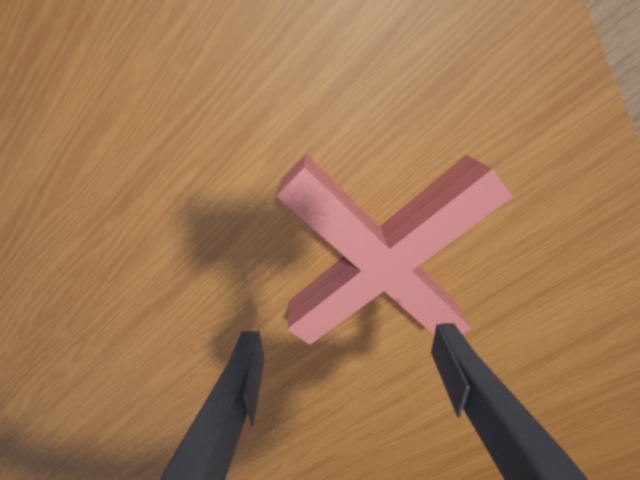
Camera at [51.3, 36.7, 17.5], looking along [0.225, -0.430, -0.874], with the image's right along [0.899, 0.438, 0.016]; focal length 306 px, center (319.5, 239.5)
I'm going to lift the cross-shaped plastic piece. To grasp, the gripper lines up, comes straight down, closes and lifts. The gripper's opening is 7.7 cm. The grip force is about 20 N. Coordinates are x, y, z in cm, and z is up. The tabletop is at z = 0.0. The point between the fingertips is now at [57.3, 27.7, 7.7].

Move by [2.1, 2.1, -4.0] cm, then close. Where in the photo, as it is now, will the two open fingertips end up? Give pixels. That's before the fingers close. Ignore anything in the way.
[323, 274] and [462, 268]

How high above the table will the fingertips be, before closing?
3.7 cm

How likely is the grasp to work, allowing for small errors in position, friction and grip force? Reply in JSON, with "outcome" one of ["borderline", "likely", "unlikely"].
{"outcome": "unlikely"}

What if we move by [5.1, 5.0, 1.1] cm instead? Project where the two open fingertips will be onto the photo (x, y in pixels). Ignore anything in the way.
[428, 325] and [628, 317]
